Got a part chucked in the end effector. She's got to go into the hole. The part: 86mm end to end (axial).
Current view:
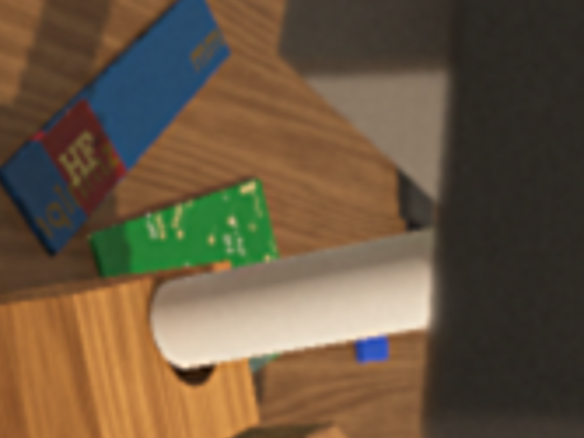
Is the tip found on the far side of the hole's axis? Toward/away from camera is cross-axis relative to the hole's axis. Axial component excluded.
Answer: No
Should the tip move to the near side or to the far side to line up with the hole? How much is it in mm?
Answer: Far side, 5.1 mm
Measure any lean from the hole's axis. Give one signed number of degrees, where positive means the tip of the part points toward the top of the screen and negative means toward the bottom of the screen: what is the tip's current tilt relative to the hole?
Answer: -3
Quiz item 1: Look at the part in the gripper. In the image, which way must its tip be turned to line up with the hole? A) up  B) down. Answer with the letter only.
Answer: A
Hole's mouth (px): [192, 342]
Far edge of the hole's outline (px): [218, 338]
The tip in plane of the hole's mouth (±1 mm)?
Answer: Yes
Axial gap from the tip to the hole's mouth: 0.6 mm
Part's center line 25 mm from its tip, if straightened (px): [294, 310]
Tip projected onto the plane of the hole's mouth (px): [174, 324]
